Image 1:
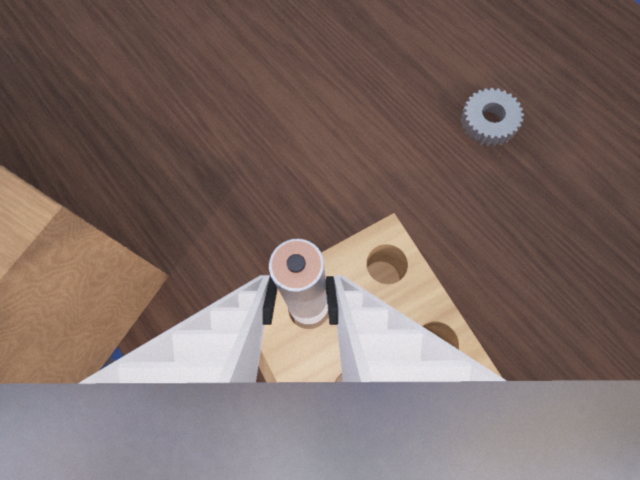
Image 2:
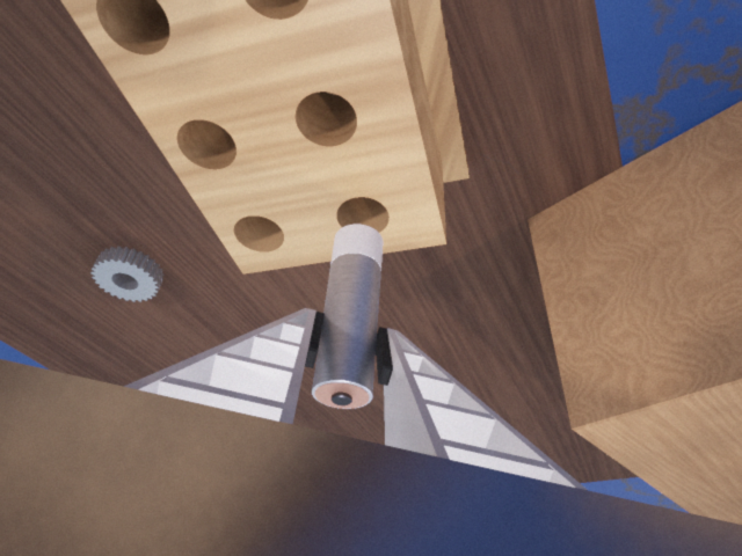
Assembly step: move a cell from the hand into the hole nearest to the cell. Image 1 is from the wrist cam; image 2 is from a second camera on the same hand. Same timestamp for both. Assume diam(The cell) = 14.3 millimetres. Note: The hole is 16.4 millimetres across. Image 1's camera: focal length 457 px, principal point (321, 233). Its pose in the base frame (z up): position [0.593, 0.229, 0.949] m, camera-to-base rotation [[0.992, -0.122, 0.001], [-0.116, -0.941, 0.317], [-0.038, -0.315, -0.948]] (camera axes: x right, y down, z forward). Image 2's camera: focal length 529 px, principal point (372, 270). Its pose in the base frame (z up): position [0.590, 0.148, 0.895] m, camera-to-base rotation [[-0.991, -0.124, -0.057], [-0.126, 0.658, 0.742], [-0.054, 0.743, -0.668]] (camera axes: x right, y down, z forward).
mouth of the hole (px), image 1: (309, 307)
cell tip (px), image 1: (308, 304)
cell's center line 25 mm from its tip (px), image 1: (303, 287)
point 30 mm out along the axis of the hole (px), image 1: (303, 292)
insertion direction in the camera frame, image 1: [0.04, 0.32, 0.95]
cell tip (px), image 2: (358, 240)
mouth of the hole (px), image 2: (362, 217)
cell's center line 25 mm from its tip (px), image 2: (351, 309)
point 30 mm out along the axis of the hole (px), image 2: (355, 292)
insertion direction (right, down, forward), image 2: [0.05, -0.74, 0.67]
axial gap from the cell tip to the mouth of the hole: 11 mm
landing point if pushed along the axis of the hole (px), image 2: (361, 215)
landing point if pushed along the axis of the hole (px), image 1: (310, 309)
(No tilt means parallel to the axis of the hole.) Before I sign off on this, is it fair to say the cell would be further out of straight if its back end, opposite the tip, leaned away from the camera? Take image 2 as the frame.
Yes
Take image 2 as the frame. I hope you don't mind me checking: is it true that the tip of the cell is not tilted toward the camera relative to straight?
No
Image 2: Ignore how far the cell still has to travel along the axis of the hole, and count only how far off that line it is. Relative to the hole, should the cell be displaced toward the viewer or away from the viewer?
Away from the viewer
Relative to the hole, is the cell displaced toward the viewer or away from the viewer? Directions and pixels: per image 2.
Toward the viewer
